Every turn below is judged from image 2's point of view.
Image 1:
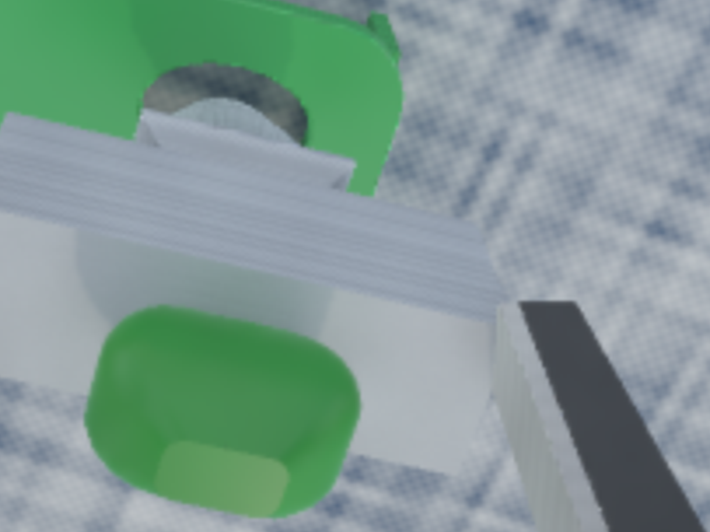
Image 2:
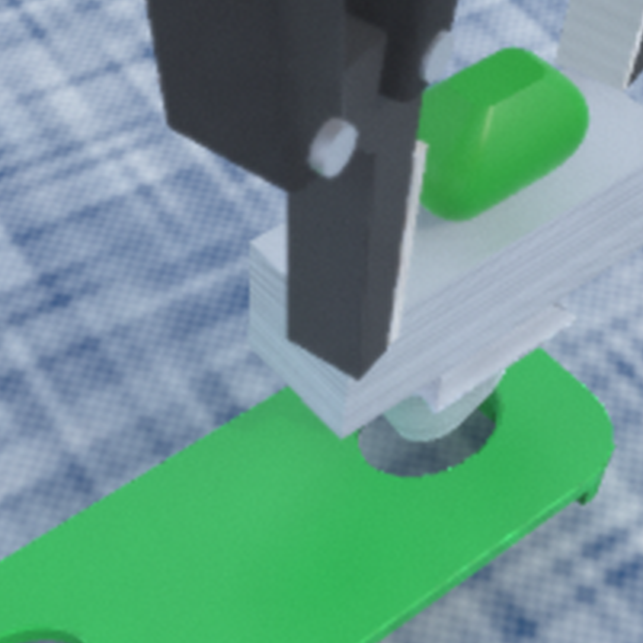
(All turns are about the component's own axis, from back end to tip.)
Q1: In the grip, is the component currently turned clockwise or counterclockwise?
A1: Clockwise
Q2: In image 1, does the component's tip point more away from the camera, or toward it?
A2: Away
